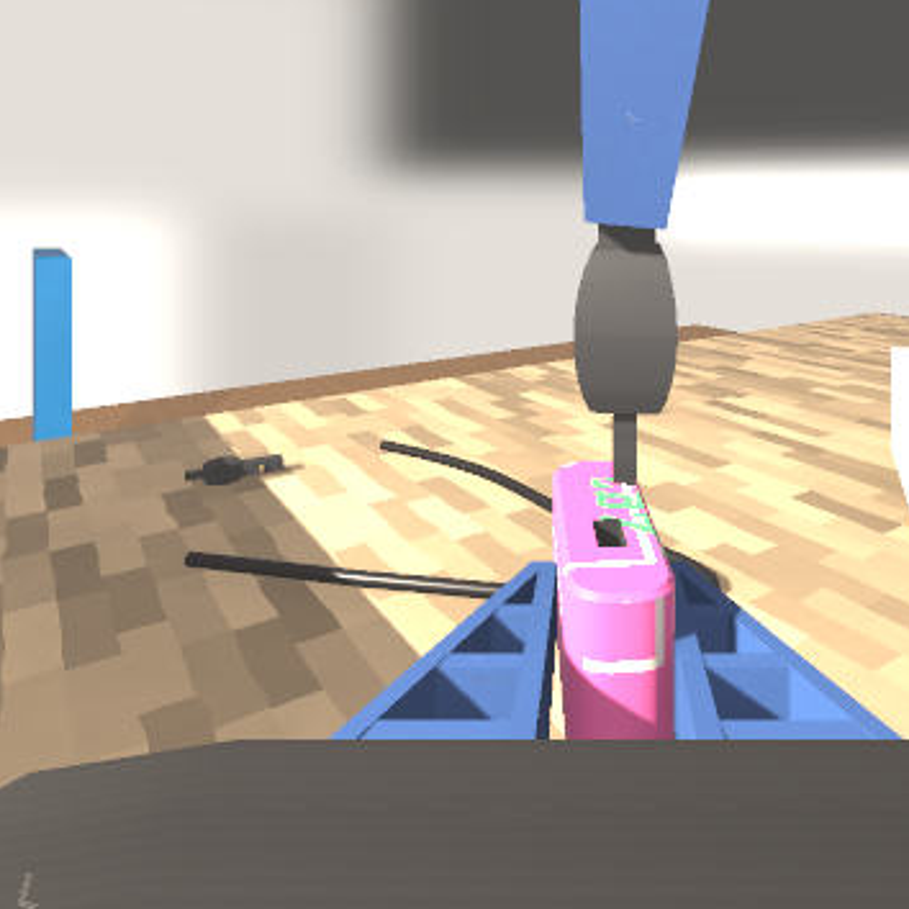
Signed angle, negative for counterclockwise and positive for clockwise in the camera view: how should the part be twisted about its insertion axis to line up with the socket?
-9.5°
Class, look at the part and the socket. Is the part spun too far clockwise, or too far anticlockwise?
clockwise
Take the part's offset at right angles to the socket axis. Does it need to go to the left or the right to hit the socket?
left
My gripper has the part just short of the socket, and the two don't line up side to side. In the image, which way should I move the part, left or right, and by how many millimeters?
Left, 2 mm
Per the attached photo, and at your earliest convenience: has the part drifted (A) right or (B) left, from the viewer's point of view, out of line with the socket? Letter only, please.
A
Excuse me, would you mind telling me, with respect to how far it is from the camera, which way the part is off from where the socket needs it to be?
Too far from the camera
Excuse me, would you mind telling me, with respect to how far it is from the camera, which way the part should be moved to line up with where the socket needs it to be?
Nearer the camera
